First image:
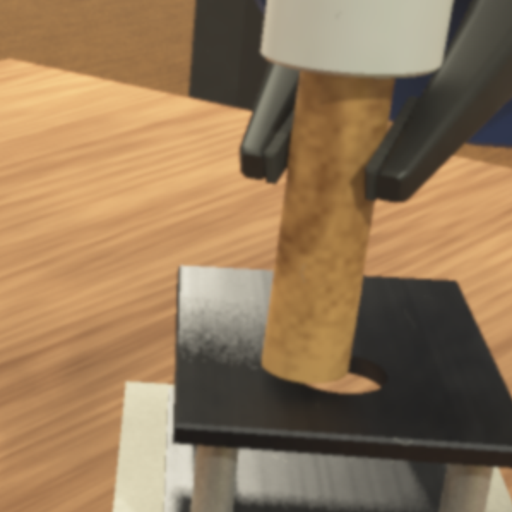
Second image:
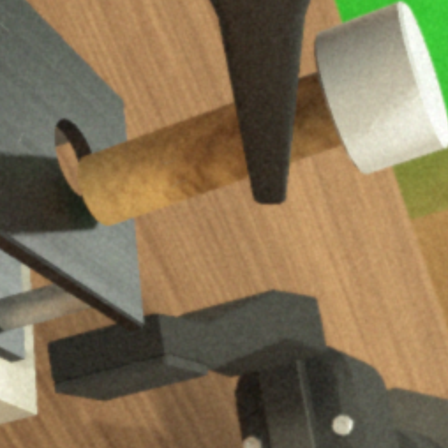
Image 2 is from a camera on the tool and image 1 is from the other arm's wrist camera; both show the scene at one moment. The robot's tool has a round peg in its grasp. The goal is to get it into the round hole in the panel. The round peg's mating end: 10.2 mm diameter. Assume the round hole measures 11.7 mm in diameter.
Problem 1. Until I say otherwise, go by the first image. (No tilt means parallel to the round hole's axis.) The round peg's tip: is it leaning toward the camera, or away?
toward

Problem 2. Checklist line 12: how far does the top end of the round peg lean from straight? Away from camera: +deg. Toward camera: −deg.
2.2°

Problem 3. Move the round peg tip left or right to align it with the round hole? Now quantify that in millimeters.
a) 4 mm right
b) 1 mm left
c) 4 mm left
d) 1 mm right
a

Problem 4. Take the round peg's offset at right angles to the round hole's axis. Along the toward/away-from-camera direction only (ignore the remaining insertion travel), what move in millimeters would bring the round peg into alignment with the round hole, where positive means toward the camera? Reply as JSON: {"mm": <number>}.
{"mm": -3}

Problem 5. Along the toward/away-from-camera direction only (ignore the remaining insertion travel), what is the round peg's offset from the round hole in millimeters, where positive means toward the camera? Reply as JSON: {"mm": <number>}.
{"mm": 3}
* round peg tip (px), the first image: [304, 366]
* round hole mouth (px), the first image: [338, 372]
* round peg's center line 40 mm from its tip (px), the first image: [353, 32]
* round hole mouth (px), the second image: [76, 158]
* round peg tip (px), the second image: [97, 191]
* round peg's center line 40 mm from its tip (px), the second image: [363, 96]
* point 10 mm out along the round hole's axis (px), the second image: [140, 138]
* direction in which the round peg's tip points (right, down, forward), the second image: [-0.92, 0.28, 0.27]
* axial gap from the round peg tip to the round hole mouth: 2 mm
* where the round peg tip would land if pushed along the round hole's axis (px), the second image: [87, 194]
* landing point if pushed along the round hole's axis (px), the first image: [302, 378]
